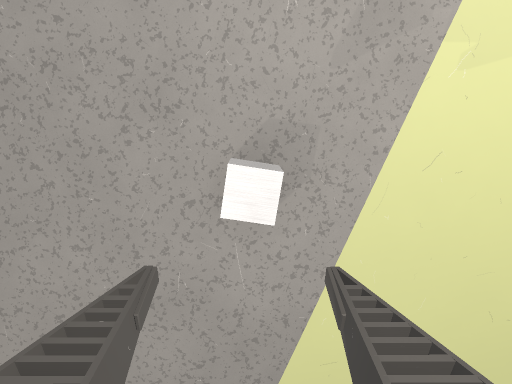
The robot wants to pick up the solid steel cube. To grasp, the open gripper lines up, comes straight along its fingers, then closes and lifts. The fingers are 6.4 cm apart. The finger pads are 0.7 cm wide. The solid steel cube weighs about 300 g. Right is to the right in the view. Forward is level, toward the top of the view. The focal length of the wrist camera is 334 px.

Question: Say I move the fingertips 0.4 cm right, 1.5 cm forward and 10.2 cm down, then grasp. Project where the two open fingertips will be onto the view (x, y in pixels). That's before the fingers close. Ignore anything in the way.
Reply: (203, 186) and (298, 186)

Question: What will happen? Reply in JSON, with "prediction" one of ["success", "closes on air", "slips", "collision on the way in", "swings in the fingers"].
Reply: {"prediction": "success"}
